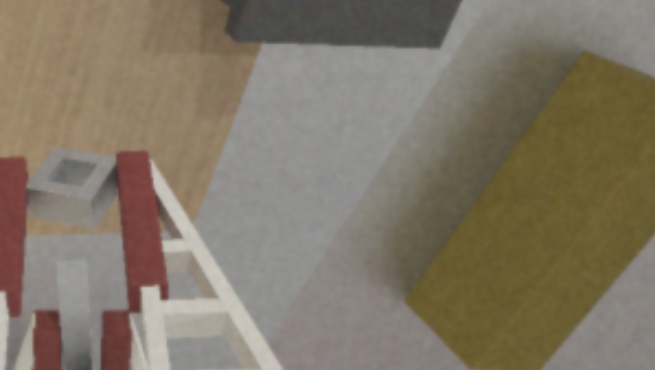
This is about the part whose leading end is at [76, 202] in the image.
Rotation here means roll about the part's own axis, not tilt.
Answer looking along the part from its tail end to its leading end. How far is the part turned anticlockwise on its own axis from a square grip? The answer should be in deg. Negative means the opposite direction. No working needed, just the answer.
-25
